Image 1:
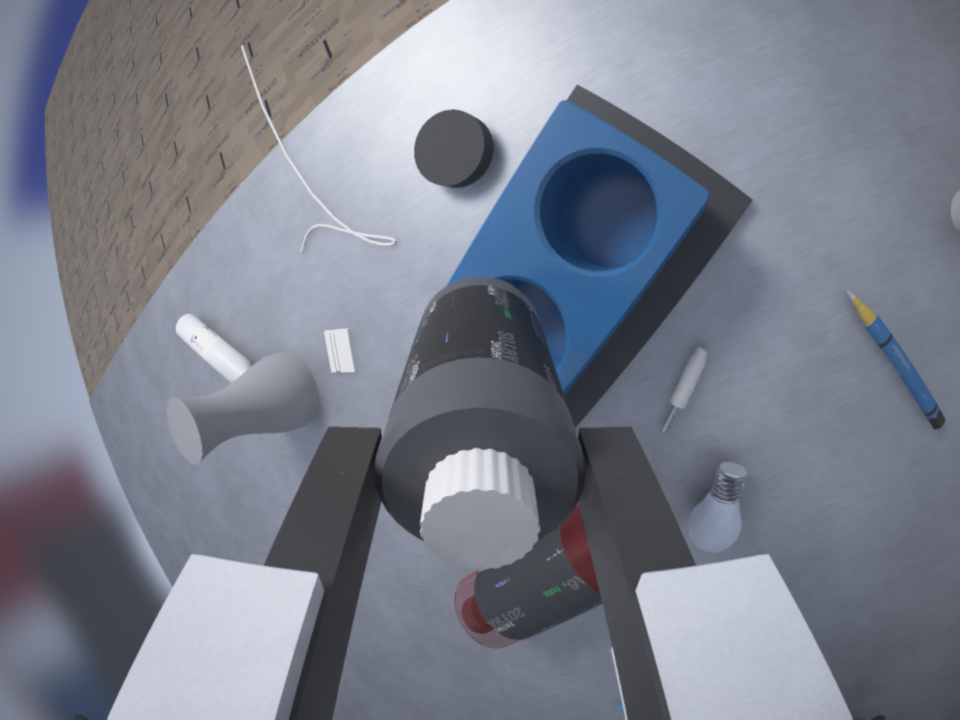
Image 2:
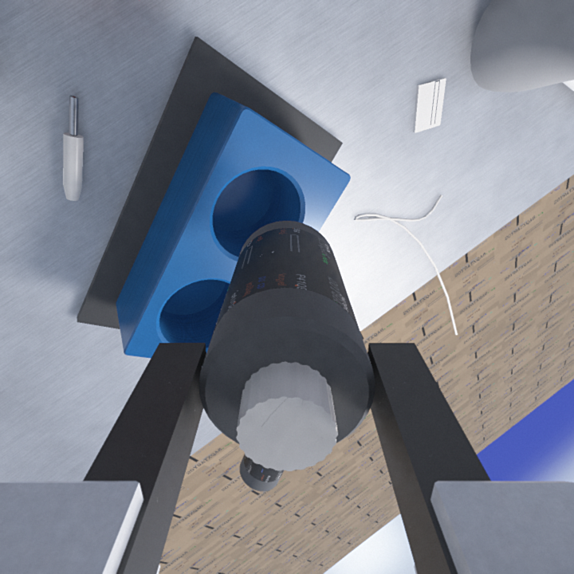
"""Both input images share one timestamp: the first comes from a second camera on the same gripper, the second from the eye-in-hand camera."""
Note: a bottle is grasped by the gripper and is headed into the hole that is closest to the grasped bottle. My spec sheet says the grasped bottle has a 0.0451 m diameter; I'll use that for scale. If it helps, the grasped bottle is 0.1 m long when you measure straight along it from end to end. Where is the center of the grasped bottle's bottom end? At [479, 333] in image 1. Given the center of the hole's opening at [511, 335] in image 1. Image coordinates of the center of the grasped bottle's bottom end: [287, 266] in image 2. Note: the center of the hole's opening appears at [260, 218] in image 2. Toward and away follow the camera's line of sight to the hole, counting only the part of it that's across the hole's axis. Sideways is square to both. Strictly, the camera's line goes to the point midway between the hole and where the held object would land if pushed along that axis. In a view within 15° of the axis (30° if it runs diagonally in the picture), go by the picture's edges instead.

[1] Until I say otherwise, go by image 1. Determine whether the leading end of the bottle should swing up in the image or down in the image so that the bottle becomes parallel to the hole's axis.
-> Down
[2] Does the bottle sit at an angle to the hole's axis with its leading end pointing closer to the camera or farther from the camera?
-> Farther
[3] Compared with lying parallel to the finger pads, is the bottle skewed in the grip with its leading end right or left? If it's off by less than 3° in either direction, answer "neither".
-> neither
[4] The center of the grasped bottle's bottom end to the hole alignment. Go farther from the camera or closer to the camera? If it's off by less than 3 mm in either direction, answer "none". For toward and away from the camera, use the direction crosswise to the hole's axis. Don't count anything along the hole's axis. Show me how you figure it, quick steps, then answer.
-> Image 1: leading end at [479, 333], hole at [511, 335]
Image 2: leading end at [287, 266], hole at [260, 218]
Let g be the gap along the axis, d the offset away from image 1's camera, and s the offset downward in image 1
s ≈ -6.1 mm
In image 1 it looks 10.2 mm out along the axis: 0.41 g + 0.91 d + 0.03 s = 10.2
In image 2 it looks 24.5 mm out along the axis: 0.53 g + 0.15 d - 0.83 s = 24.5
Solving: g = 38.3 mm, d = -5.9 mm
Answer: Farther
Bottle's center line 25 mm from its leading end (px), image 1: [479, 361]
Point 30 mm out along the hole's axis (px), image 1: [483, 349]
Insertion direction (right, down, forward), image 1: [0.43, -0.23, 0.87]
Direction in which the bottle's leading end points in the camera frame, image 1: [0.00, -0.43, 0.90]
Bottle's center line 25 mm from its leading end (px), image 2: [287, 290]
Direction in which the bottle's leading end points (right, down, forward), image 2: [0.00, -0.43, 0.90]
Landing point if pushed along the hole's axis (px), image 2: [256, 232]
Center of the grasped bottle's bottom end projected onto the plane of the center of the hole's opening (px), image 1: [516, 318]
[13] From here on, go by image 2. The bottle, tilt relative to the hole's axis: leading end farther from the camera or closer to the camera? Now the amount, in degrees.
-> 24° farther
